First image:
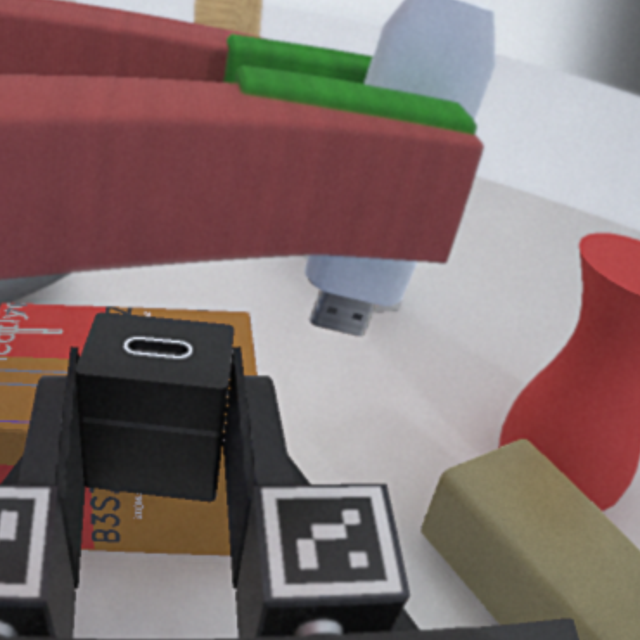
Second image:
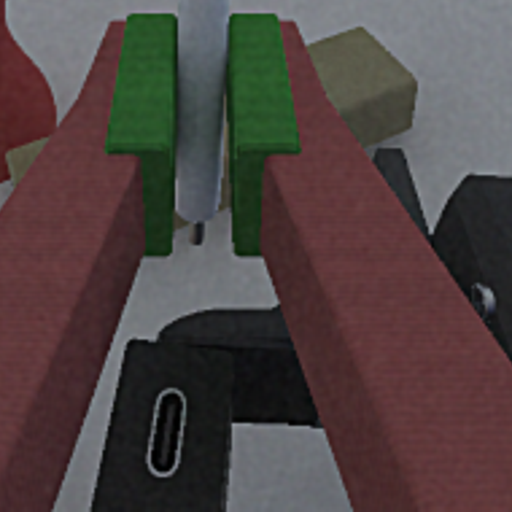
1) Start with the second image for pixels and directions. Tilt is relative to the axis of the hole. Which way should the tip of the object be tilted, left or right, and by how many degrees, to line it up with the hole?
Right, 2.7 degrees
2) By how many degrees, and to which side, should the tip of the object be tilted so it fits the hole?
2.7° to the right
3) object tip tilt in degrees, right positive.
-2.7
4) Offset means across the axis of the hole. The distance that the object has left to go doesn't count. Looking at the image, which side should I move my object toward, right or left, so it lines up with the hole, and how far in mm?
Left, 5.6 mm
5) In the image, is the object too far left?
No
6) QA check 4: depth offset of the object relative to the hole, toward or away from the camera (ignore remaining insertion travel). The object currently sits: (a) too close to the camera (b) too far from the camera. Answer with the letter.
b
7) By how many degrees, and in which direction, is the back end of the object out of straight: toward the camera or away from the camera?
8.8°, away from the camera
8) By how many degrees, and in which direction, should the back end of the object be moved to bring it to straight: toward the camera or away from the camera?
8.8°, toward the camera
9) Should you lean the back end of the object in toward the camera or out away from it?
toward
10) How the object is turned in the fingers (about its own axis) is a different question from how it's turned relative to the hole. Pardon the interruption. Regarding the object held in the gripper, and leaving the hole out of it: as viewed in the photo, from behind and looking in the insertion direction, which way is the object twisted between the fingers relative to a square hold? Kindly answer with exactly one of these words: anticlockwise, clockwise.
clockwise
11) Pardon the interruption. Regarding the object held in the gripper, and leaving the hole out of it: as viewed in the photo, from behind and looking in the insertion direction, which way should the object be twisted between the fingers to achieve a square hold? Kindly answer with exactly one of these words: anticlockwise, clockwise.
anticlockwise
